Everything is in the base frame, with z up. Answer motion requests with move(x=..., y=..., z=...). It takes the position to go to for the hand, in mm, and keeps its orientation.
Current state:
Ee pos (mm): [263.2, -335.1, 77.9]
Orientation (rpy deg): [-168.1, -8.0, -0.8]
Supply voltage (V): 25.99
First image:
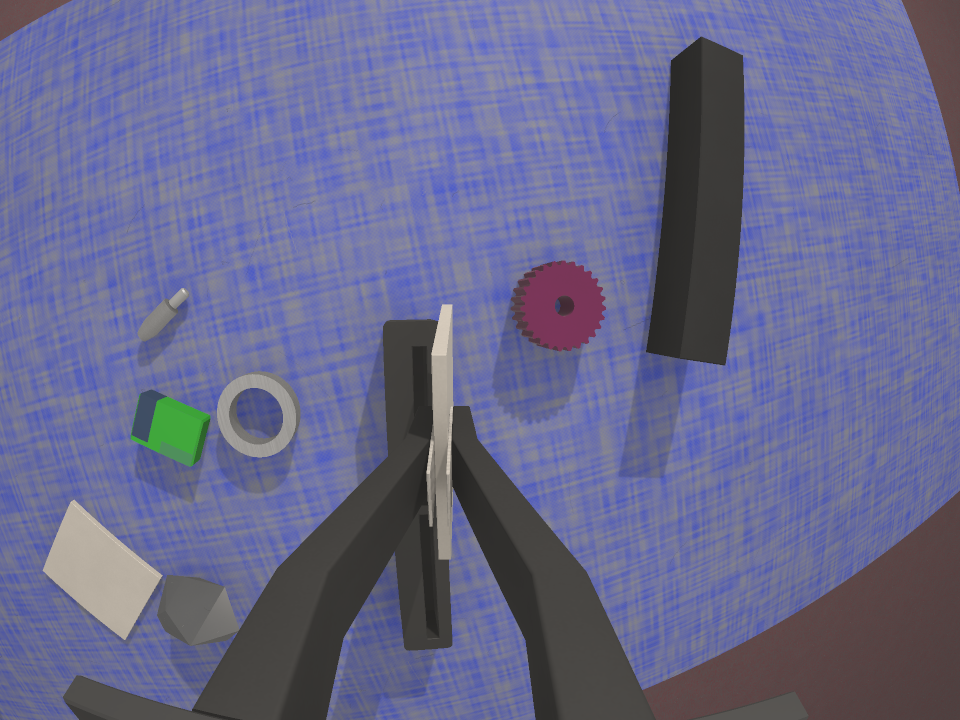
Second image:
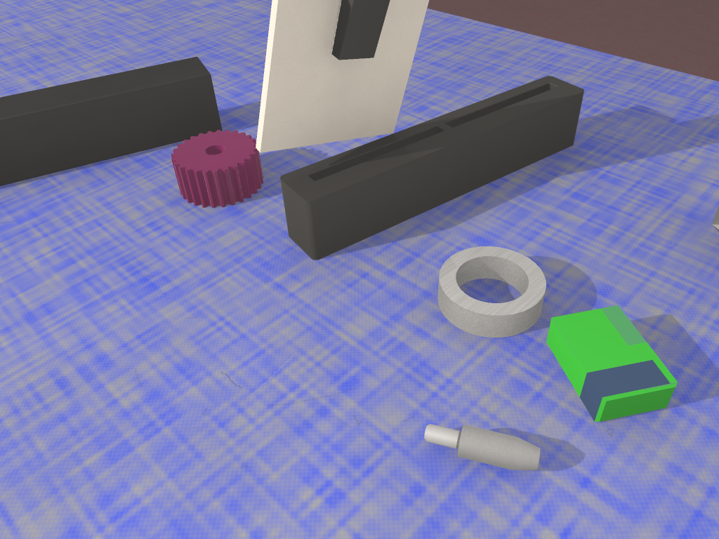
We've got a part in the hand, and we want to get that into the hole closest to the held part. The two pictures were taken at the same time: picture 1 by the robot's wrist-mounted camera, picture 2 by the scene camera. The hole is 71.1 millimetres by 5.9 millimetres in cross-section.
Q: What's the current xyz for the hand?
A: [263.2, -335.1, 77.9]
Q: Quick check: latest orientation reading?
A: [-168.1, -8.0, -0.8]
